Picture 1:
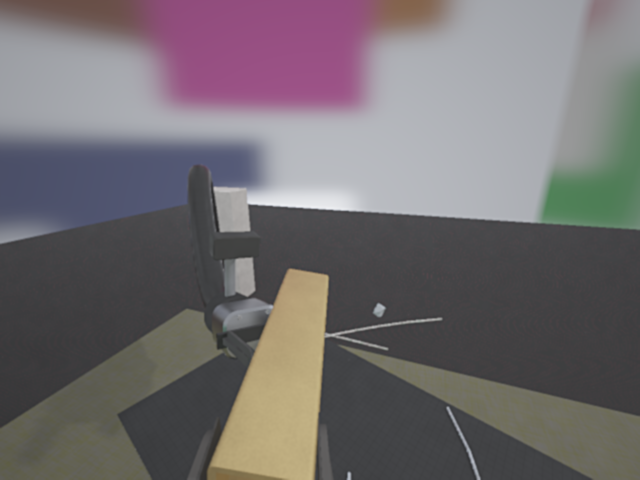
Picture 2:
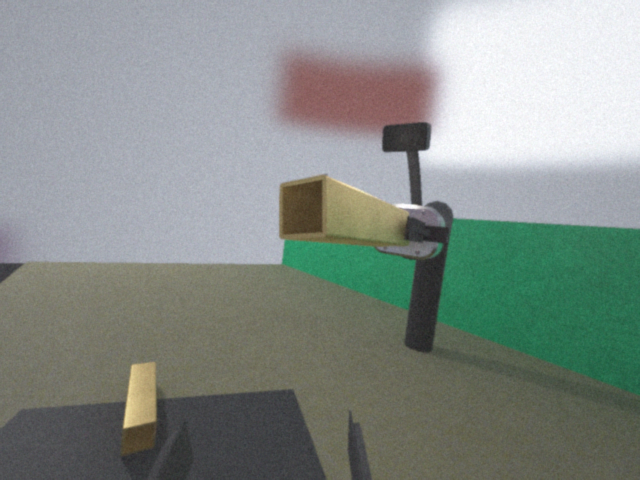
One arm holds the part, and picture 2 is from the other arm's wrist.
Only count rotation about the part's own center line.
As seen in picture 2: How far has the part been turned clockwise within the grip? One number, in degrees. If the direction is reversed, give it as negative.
-9.6

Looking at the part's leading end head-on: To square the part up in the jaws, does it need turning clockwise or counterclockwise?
clockwise

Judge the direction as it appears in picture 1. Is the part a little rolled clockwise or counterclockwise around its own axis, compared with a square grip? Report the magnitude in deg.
9.6° clockwise

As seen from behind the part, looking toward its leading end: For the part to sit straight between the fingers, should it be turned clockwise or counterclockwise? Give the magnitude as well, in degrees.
9.6° counterclockwise
